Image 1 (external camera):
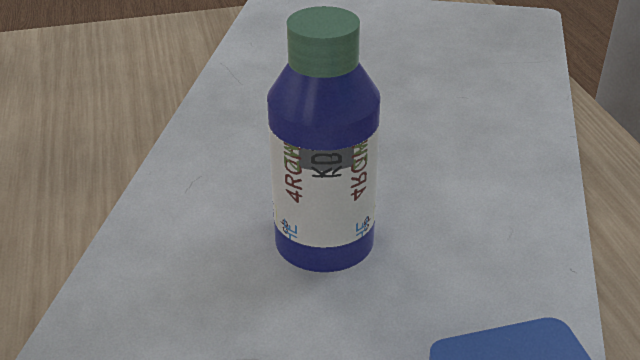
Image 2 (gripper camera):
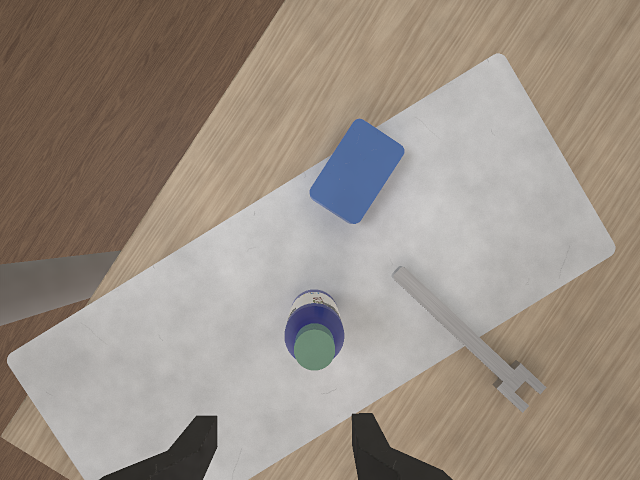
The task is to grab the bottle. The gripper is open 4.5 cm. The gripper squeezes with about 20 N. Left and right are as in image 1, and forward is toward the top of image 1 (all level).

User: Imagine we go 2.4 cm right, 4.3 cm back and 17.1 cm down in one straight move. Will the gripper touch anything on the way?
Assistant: No.
